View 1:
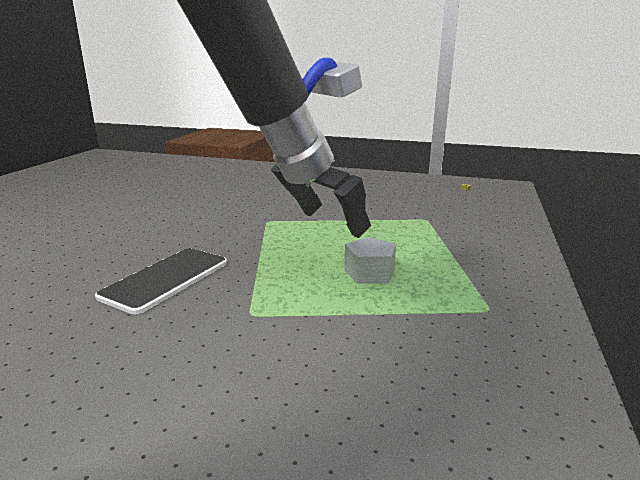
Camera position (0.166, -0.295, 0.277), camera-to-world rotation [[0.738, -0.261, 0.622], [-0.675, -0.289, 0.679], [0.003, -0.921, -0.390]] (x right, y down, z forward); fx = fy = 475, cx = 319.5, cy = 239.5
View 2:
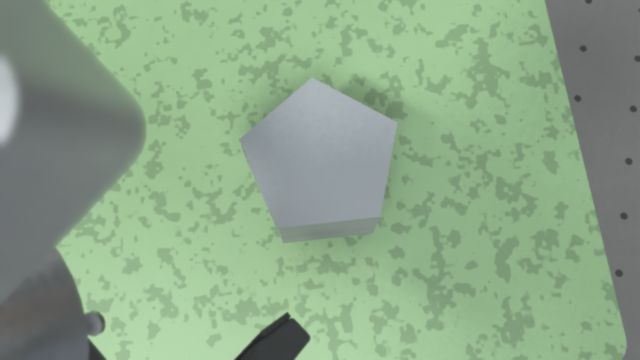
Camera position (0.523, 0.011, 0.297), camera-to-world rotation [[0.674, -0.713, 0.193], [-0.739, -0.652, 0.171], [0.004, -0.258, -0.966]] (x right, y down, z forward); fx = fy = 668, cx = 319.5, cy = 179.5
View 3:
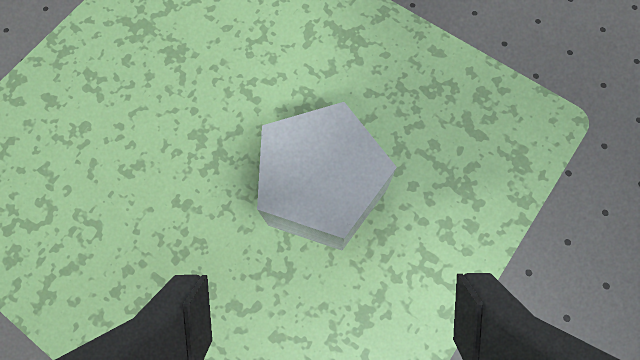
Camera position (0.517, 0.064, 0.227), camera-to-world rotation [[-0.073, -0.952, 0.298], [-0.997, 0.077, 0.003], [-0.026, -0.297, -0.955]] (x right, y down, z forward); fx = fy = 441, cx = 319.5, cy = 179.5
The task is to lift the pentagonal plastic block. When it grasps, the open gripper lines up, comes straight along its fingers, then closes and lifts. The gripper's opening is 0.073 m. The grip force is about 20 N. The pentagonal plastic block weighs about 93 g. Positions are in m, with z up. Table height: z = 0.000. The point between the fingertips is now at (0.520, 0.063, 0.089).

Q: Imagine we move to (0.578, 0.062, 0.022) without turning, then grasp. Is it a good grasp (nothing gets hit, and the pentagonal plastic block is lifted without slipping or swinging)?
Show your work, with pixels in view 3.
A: Open fingertips: (249, 185) and (400, 184)
Their height above the table: 0.022 m
Way in: clear.
The fingers overlap it by 0.023 m from their tips.
Width at the pads: 0.062 m
Once gripped, the pads press on it head-on.
Weight: about 93 g
Center of mass: (321, 178)
The pads can hold that.
Answer: Yes.

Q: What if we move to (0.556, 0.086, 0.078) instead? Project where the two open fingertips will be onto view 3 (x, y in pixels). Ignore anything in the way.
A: (153, 206) and (362, 204)

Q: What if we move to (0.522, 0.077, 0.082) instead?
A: (175, 302) and (405, 301)

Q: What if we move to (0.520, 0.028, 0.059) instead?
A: (329, 302) and (529, 301)

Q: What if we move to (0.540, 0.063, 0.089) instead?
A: (210, 240) and (443, 238)
